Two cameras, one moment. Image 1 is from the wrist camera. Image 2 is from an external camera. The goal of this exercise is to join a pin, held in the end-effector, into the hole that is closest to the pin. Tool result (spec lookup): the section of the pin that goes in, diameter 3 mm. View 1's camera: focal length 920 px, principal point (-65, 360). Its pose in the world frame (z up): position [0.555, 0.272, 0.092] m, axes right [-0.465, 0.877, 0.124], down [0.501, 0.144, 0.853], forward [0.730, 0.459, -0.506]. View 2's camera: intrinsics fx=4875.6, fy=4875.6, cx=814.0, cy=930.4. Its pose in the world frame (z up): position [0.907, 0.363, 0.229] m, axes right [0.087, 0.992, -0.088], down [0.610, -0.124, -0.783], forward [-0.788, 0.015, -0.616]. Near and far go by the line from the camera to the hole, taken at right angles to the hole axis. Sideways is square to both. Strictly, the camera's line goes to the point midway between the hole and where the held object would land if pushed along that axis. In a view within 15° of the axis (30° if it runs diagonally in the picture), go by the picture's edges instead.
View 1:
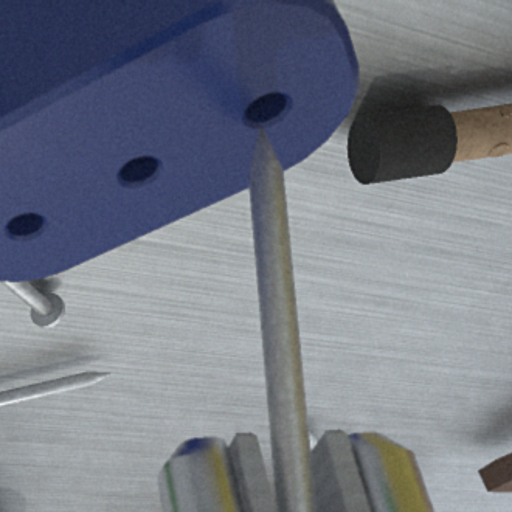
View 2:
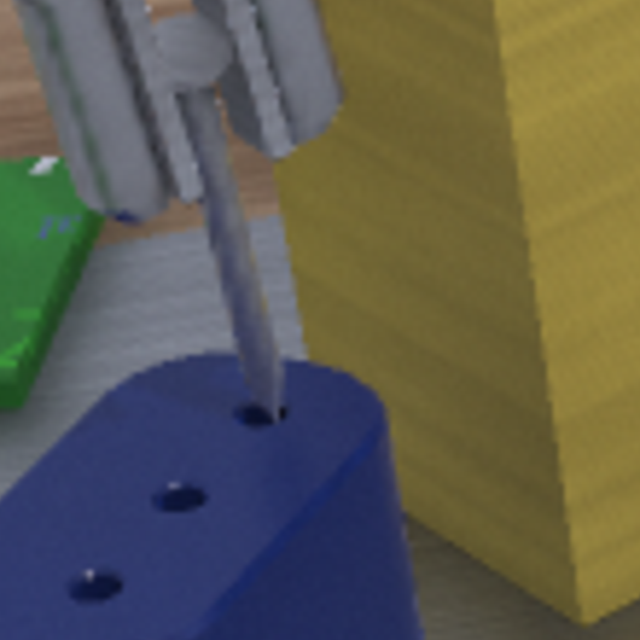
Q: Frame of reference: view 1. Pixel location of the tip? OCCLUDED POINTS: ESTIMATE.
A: (261, 129)

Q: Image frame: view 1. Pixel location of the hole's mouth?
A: (267, 110)

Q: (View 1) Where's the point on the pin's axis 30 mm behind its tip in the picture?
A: (291, 457)

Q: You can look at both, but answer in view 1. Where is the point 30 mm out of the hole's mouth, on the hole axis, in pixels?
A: (395, 409)

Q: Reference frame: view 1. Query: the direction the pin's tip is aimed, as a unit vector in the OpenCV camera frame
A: [0.02, -0.96, 0.30]

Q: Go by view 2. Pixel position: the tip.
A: (275, 420)

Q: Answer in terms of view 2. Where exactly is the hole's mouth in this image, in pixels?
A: (262, 411)

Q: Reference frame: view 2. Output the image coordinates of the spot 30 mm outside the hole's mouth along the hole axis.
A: (196, 56)

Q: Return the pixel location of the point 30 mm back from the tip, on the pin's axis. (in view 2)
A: (203, 135)

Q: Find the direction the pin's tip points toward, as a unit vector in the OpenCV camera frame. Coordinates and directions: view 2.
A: [0.08, 0.58, 0.81]

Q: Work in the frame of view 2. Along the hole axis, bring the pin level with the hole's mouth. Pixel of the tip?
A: (276, 422)

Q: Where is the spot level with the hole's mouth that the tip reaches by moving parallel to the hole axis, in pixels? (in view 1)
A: (261, 128)

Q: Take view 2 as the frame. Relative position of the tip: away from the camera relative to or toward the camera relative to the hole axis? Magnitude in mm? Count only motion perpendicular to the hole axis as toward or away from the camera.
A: toward, 1.9 mm

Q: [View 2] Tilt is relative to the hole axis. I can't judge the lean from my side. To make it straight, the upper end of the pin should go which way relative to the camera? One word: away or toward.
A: away

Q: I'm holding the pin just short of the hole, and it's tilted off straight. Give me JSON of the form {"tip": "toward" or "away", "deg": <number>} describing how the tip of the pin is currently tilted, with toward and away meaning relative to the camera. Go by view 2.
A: {"tip": "away", "deg": 16}

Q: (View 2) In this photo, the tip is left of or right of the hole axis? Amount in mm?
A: right, 0.9 mm

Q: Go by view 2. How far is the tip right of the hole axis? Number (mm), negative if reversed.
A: 0.9

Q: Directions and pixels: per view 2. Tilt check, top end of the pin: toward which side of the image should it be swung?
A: Right

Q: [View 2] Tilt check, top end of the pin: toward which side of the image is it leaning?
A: Left

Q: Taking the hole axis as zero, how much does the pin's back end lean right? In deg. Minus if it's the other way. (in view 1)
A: -14

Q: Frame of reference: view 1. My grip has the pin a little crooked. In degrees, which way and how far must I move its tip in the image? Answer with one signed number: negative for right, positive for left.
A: 14°
